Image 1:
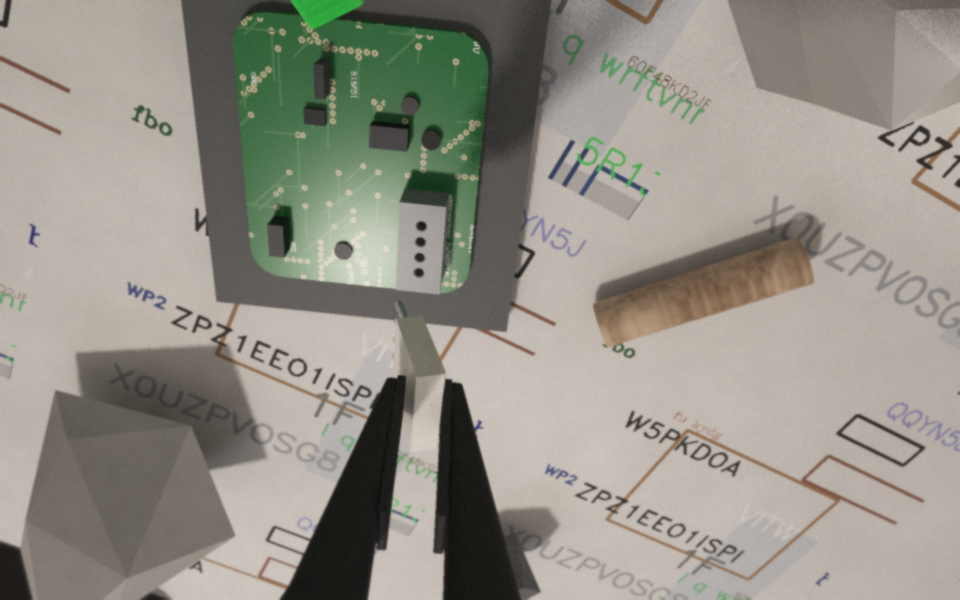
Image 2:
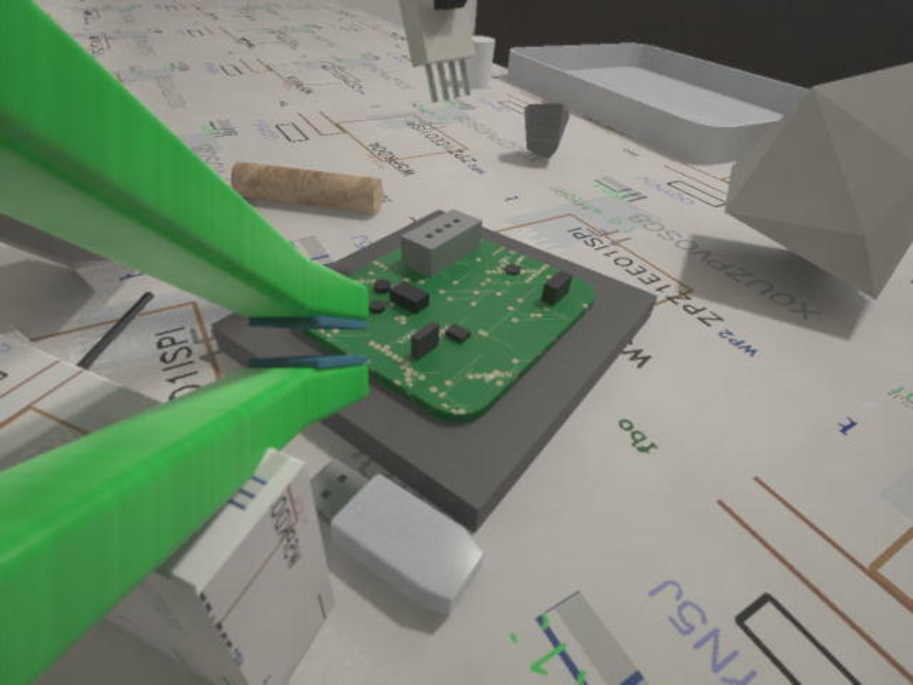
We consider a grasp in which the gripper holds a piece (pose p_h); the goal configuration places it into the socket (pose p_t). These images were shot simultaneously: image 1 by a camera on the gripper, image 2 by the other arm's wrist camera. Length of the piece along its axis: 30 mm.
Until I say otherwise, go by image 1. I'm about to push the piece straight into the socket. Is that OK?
Not yet. Tilt the piece's tail end 21° left, pivoting on its leading end. Shift the piece 1.1 mm to the near side. Then push it straight in.
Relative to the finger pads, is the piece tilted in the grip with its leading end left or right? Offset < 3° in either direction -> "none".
Left
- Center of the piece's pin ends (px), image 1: (397, 329)
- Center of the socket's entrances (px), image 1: (420, 249)
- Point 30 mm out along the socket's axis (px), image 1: (405, 302)
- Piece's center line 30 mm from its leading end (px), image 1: (427, 413)
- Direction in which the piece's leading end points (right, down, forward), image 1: [-0.30, -0.55, 0.78]
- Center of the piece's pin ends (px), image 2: (452, 98)
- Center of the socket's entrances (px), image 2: (443, 227)
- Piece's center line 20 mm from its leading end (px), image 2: (437, 21)
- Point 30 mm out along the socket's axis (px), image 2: (447, 139)
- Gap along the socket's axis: 41.5 mm
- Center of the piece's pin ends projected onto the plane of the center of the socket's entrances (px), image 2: (445, 227)
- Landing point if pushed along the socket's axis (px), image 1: (418, 253)
